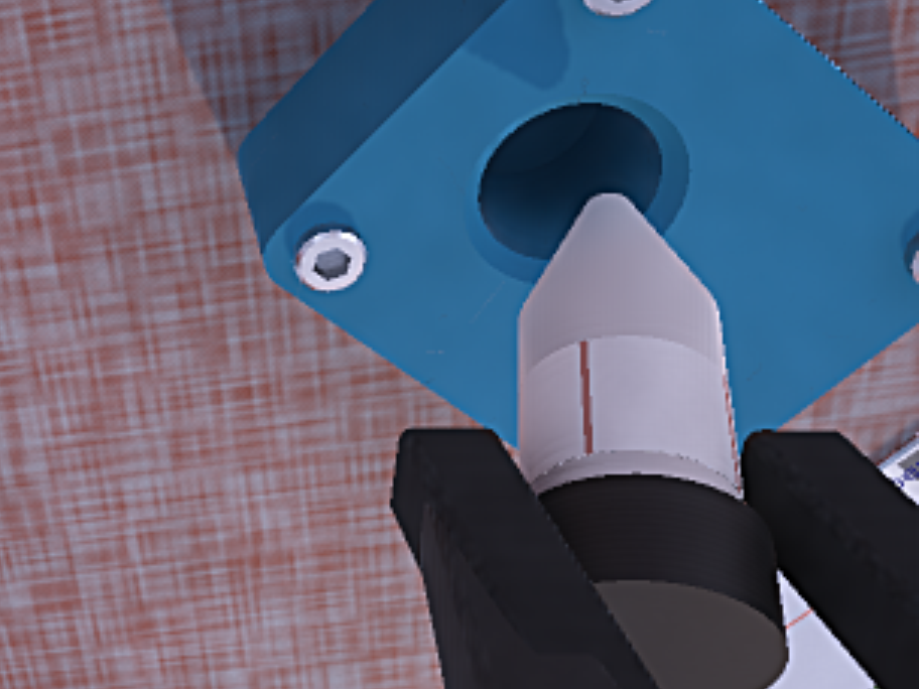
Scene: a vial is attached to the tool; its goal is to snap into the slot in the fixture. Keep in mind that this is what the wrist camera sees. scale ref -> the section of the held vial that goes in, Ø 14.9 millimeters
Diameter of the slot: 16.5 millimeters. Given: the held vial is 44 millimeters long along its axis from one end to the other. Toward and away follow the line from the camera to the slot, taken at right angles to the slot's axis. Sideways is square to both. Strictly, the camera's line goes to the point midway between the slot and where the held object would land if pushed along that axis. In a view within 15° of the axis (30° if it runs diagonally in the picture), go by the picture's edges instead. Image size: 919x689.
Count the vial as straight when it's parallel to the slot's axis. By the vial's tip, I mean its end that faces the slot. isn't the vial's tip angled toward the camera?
yes
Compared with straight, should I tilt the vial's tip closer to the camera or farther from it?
Farther from the camera.
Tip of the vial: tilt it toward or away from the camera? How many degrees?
Away, 5°
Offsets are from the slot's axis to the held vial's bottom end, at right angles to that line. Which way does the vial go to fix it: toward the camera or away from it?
Away from the camera, 2 mm.
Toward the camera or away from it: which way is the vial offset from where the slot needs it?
Toward
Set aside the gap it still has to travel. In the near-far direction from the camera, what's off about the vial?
It's too near the camera.
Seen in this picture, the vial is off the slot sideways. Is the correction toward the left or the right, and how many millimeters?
Toward the left, 2 mm
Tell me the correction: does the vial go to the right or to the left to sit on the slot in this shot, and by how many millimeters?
To the left, 2 millimeters
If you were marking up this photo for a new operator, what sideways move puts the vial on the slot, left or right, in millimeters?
Left, 2 mm
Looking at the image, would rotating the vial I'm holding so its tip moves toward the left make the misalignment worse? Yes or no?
No
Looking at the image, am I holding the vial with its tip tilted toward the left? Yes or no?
No
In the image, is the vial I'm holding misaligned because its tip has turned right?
Yes
